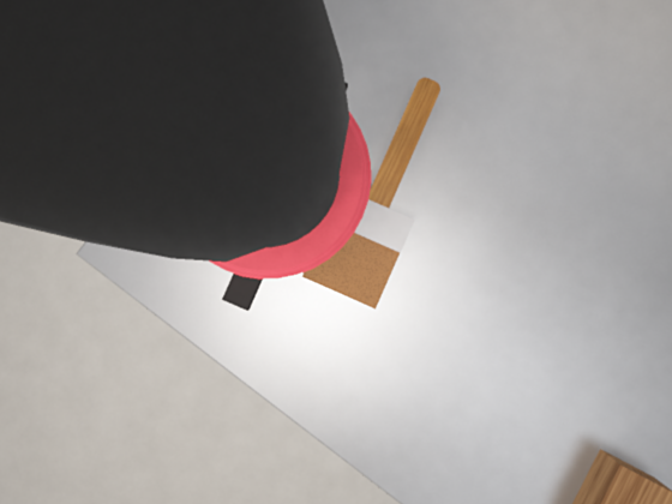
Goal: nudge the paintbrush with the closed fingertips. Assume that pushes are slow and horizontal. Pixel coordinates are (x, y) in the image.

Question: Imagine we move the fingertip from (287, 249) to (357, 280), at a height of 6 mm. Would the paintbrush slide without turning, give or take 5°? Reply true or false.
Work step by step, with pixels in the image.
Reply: In the image, it goes mostly right.
The center of mass is at (373, 211).
The push's line passes below the center of mass.
Pushing right, below the center of mass, turns it counterclockwise.
Answer: false
